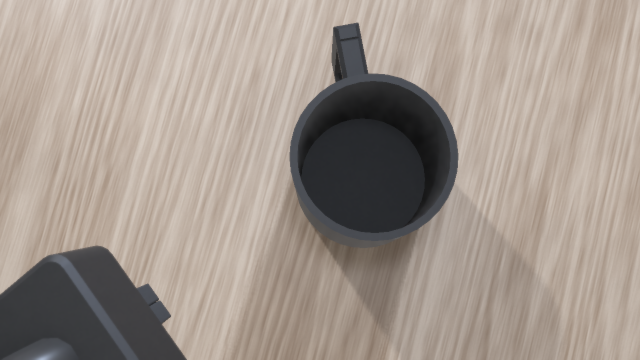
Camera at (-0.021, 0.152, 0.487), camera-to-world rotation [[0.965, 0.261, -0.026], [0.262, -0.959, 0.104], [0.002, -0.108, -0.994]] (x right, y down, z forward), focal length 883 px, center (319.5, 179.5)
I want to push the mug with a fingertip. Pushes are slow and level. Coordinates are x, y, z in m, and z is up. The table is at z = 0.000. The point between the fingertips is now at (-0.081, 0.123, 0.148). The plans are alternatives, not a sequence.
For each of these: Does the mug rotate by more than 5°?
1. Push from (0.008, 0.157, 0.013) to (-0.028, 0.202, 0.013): Yes.
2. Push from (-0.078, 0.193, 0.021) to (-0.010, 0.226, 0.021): Yes.
